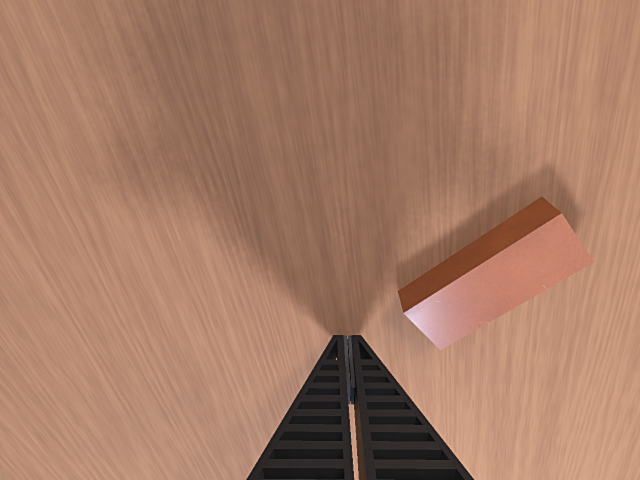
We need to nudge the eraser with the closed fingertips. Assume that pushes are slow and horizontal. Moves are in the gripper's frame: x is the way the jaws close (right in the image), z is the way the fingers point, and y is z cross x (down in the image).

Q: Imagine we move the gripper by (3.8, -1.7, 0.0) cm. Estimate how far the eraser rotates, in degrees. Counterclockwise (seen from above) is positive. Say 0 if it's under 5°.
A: 11

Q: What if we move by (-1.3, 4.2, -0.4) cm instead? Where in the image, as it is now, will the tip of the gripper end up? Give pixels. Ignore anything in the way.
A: (314, 419)

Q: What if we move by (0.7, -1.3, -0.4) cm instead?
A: (366, 325)
